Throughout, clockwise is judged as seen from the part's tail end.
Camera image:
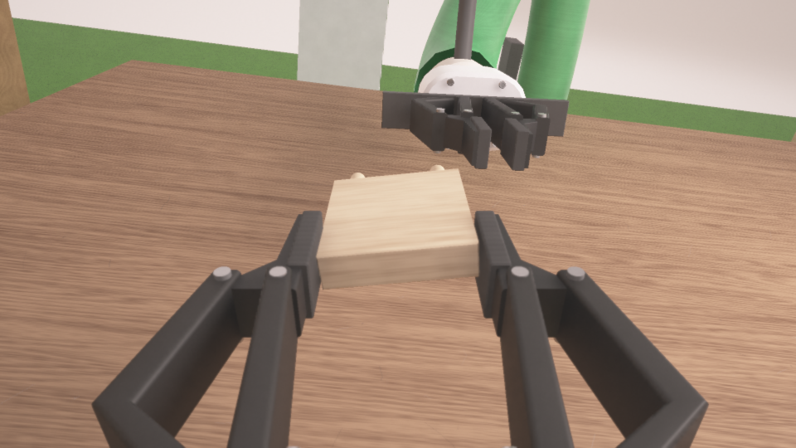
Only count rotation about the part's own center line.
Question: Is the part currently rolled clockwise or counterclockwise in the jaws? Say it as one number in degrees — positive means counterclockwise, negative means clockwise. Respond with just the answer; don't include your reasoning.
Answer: +6
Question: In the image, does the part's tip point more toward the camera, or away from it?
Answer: away
